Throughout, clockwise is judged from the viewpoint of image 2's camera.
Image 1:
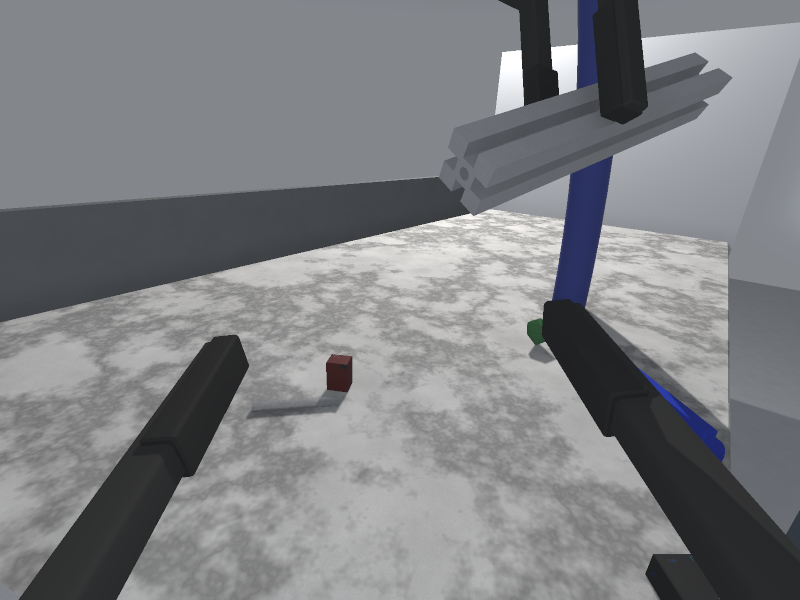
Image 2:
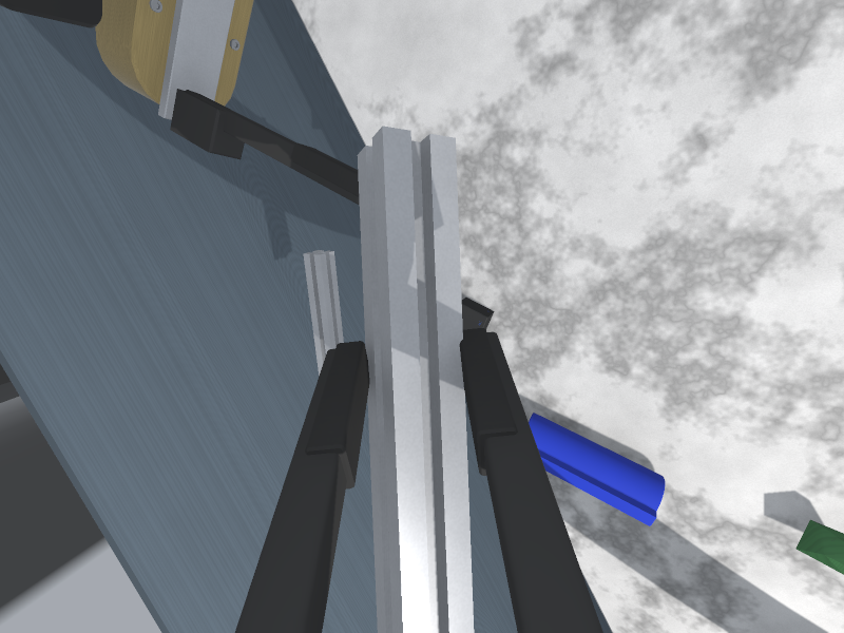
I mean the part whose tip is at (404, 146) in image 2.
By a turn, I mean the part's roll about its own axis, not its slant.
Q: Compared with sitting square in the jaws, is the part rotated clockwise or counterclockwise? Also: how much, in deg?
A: Clockwise, 28°
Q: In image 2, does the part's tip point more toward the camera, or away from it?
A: Away
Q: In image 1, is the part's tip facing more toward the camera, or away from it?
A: Toward
